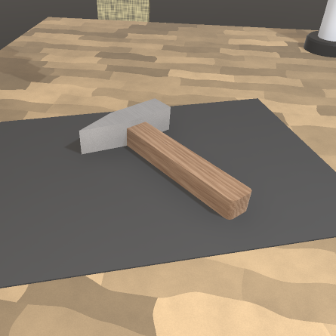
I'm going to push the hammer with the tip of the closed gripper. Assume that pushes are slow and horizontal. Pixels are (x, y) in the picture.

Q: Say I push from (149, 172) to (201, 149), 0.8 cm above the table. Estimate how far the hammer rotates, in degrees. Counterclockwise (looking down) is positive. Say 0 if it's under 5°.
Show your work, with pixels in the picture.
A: In the picture, it goes mostly right.
The center of mass is at (135, 127). Projected to the push's height, it's at (135, 132).
The push's line passes below the center of mass.
Pushing right, below the center of mass, turns it counterclockwise.
Answer: 41
